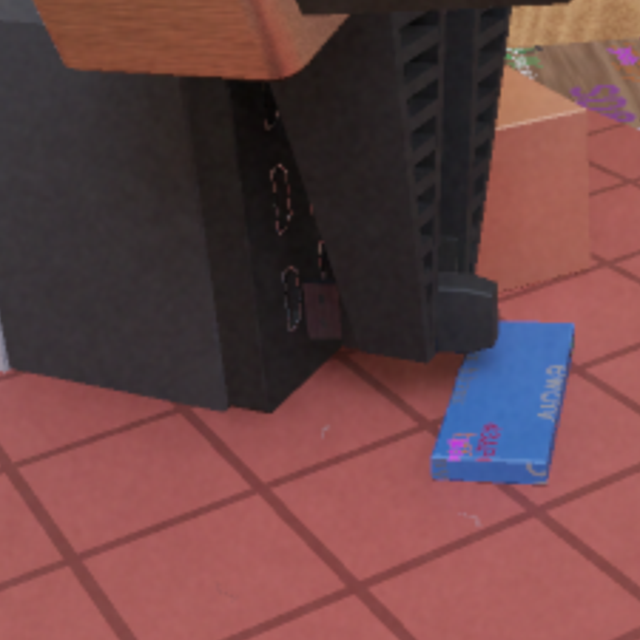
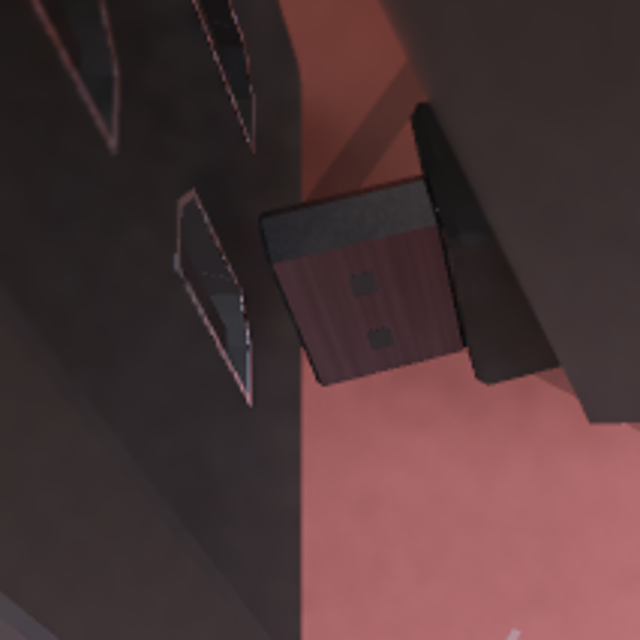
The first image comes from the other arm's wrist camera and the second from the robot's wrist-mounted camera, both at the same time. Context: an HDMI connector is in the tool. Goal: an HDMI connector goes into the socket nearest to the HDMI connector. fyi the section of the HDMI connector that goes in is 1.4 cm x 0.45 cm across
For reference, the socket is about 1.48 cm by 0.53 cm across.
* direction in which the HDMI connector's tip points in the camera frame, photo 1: [-0.98, -0.03, 0.21]
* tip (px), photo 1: x=307, y=306
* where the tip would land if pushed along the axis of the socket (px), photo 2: x=227, y=298
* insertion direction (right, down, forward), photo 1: [-0.90, -0.13, 0.41]
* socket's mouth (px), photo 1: x=292, y=297
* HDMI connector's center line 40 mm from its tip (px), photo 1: x=476, y=313
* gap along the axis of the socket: 3.2 mm
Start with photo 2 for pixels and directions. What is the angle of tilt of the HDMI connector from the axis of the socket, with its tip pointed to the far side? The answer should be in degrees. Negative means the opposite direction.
-6.6
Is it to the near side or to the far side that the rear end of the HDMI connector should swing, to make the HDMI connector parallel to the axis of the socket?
near side
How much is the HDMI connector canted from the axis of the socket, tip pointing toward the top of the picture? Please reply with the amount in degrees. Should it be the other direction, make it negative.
-11.5
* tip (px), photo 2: x=286, y=296
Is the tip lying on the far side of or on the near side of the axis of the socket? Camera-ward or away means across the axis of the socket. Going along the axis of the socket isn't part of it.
far side
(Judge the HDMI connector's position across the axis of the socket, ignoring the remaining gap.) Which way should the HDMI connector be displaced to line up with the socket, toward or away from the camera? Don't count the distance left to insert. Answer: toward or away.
toward
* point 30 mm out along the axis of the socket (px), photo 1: x=408, y=316
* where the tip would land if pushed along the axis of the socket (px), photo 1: x=295, y=304
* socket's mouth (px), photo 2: x=217, y=292
